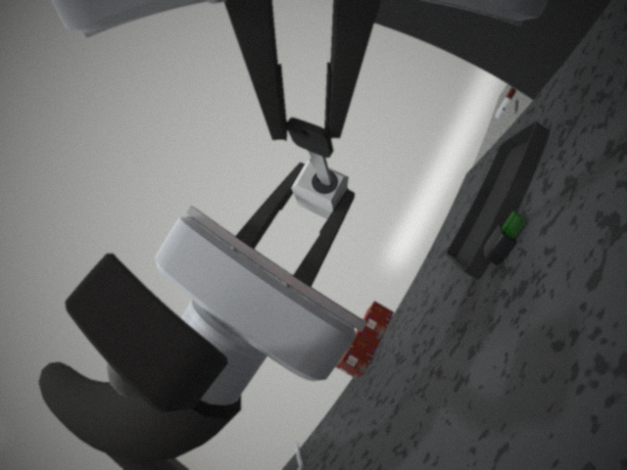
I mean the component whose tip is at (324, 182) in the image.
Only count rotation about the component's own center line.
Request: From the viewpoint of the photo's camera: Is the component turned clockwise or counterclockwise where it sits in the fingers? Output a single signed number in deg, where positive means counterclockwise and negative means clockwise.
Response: -32
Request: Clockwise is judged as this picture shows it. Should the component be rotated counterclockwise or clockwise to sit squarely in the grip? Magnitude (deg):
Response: 32° counterclockwise
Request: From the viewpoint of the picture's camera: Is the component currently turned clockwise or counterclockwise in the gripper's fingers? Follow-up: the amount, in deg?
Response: 32° clockwise
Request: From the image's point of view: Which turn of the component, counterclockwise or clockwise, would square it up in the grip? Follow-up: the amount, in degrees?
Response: 32° counterclockwise
